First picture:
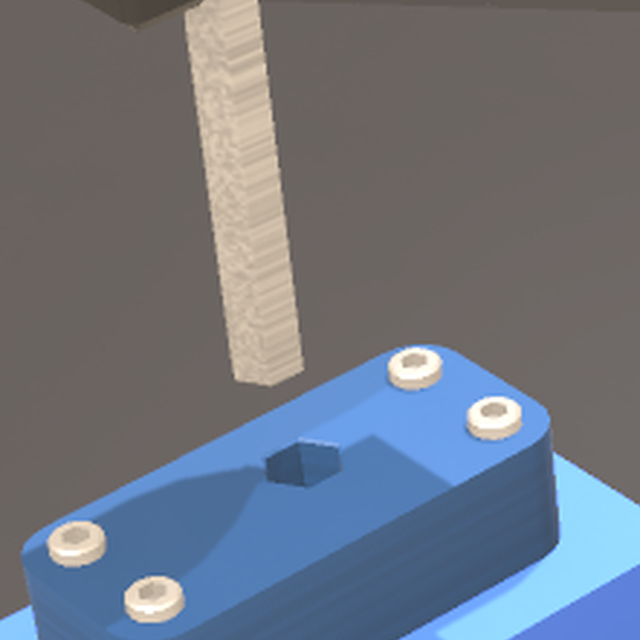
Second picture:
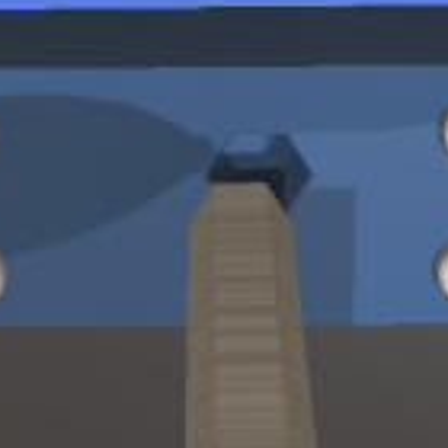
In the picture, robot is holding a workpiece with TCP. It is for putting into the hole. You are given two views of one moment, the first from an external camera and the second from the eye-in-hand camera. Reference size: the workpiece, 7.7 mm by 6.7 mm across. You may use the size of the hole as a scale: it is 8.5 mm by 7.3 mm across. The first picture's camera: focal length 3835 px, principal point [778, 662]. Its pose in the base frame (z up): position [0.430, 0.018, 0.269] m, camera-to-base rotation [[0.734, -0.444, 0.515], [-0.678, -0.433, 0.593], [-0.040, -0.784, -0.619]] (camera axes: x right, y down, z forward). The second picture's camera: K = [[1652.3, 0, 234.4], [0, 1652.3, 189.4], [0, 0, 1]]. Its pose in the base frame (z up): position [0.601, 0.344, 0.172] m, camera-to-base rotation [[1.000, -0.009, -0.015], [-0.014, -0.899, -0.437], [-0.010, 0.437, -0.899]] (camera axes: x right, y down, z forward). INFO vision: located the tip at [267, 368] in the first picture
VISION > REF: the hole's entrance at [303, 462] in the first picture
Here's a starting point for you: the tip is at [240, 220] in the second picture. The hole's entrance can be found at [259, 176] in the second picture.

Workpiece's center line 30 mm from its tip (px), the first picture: [232, 96]
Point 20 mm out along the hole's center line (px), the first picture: [279, 293]
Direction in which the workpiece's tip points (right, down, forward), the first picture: [0.03, 0.80, 0.59]
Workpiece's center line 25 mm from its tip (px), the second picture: [248, 397]
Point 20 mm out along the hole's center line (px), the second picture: [261, 296]
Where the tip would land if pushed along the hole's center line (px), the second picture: [241, 158]
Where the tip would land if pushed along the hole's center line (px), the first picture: [281, 462]
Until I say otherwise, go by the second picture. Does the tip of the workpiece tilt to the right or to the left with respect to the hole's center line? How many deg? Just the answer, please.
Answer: Left, 2 deg
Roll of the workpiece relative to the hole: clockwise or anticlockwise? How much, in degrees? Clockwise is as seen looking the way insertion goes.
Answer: 0 deg
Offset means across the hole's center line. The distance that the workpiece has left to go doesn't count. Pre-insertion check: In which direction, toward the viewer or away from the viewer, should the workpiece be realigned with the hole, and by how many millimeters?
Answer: Away from the viewer, 2 mm
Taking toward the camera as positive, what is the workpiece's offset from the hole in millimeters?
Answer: 2 mm
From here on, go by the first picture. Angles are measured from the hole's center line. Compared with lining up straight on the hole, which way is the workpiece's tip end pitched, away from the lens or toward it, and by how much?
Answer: Toward the lens, 2°
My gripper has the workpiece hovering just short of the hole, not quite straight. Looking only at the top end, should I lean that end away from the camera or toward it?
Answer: Toward the camera.
